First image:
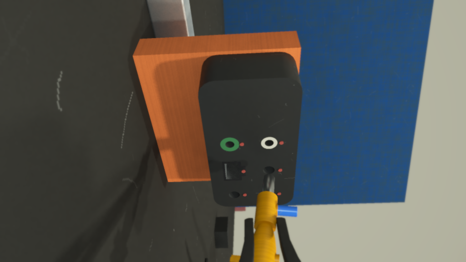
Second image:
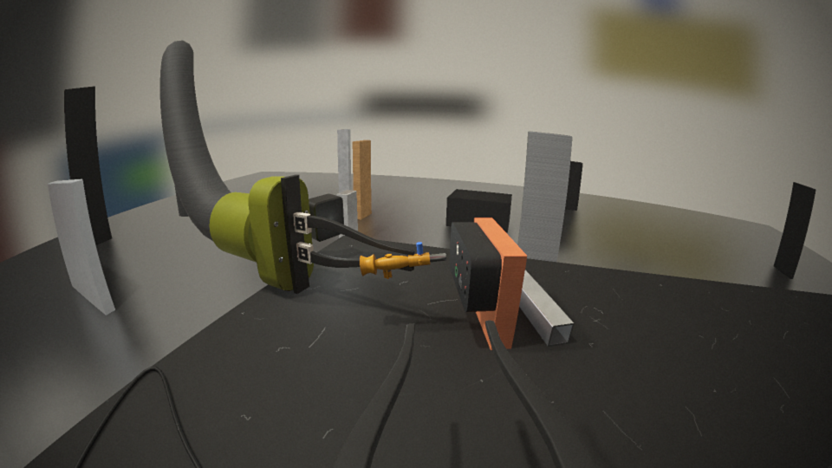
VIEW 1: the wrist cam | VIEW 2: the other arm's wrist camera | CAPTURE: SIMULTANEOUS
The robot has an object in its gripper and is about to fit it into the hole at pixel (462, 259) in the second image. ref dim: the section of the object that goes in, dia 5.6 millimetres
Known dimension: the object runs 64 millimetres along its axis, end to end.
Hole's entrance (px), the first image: (268, 170)
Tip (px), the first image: (269, 177)
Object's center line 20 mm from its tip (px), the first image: (266, 211)
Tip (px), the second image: (445, 256)
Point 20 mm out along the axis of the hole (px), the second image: (435, 259)
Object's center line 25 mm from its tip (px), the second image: (412, 260)
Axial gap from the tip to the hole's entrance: 11.0 mm
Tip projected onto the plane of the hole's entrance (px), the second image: (460, 256)
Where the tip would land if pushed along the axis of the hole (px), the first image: (267, 160)
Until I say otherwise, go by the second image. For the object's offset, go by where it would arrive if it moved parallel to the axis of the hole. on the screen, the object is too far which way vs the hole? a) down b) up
b
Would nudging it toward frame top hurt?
Yes
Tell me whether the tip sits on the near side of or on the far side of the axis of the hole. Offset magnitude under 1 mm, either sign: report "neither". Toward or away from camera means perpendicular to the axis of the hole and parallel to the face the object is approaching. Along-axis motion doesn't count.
Far side
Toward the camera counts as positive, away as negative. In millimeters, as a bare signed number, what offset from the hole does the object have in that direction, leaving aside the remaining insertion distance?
-6.7
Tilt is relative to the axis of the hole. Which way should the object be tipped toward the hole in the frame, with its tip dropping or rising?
dropping
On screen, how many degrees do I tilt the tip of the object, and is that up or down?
5.9°, down
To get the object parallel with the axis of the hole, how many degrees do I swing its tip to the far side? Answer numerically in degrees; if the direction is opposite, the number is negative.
5.1
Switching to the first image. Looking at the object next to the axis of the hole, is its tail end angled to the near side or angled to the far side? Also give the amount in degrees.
2.9° to the near side
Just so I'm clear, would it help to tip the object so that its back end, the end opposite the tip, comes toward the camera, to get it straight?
No
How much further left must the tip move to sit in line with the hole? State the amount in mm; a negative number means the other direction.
-0.2
